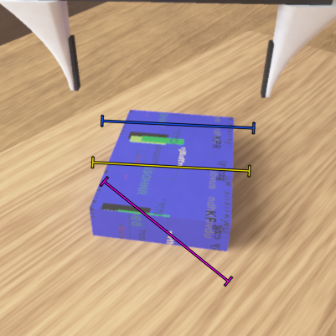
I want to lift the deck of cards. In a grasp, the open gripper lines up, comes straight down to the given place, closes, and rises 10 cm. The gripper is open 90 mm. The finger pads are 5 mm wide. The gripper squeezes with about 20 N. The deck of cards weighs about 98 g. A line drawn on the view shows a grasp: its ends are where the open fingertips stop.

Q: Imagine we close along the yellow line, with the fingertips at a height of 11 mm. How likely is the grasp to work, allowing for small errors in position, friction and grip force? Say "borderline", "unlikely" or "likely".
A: likely
